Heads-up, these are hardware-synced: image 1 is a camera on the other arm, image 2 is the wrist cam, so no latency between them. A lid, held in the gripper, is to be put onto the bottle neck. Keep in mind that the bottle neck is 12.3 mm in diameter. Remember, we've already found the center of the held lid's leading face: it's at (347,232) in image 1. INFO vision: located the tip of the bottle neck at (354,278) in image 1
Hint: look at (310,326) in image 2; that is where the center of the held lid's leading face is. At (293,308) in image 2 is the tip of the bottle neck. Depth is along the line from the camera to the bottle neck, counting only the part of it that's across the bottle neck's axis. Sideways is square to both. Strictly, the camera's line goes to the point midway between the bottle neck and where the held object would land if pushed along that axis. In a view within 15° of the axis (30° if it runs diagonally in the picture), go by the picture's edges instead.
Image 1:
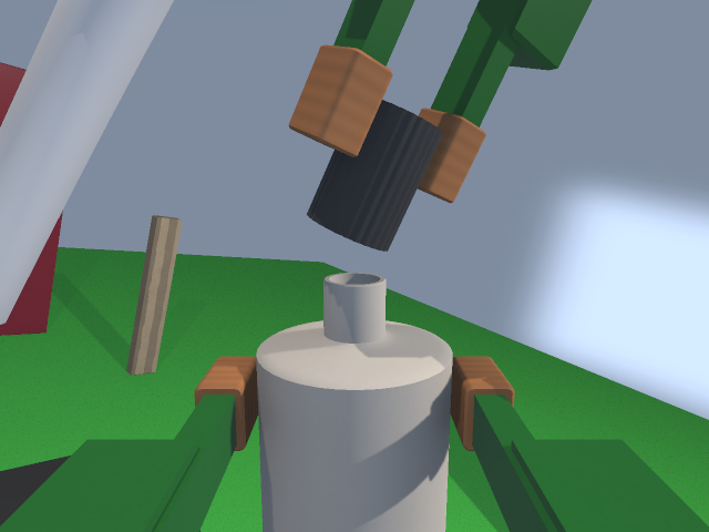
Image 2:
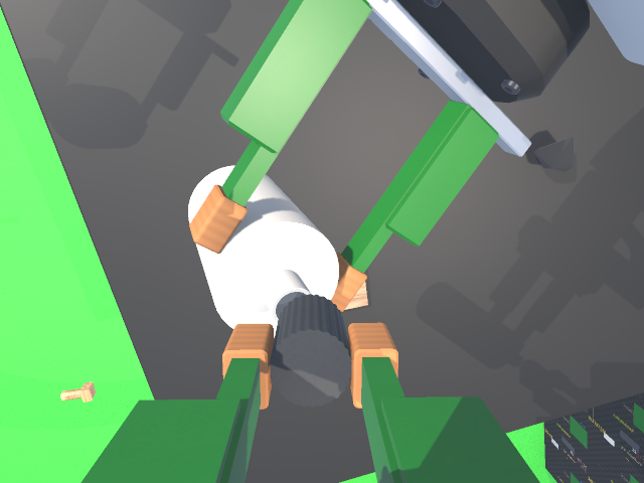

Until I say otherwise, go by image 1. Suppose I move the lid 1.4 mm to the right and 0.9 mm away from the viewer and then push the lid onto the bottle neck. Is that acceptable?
No. Swing the lid's rear end 24 degrees to the left, pivoting on its leading end. Then make that move, and push it straight on.
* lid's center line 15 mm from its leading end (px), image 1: (380,158)
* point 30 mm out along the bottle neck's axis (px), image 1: (354,119)
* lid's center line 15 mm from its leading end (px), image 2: (310,350)
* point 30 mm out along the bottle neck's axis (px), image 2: (336,380)
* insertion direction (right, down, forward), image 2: [-0.36, -0.40, 0.85]
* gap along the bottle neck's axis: 9.3 mm
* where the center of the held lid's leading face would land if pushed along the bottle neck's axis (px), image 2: (299,307)
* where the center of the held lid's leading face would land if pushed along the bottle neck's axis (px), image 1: (347,279)
